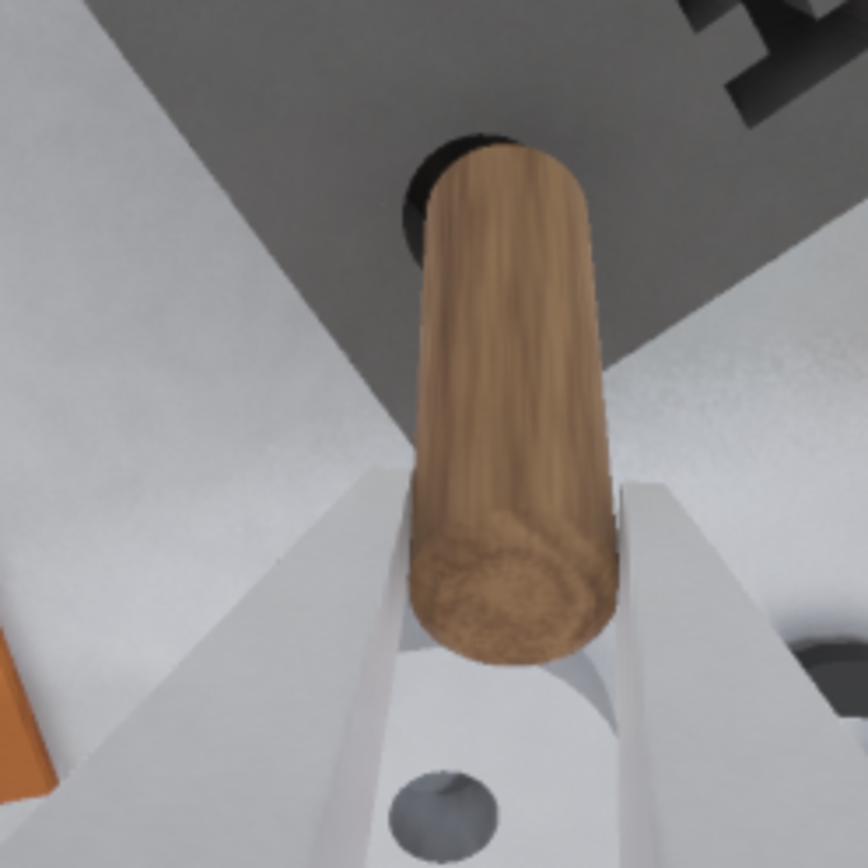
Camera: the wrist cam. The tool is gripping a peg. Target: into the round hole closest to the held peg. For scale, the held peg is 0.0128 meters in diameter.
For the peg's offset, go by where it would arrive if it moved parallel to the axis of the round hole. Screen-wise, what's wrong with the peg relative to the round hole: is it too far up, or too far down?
It's too far up on the screen.
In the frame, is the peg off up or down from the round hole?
up
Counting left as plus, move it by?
1.7 mm
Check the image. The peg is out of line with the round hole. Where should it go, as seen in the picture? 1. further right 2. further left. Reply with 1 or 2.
2
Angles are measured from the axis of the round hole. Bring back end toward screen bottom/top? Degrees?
Toward screen top, 15°
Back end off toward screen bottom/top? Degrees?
Toward screen bottom, 15°
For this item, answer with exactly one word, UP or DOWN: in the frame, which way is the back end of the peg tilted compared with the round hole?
DOWN
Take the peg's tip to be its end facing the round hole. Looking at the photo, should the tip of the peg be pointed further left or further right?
It should be pointed further left.
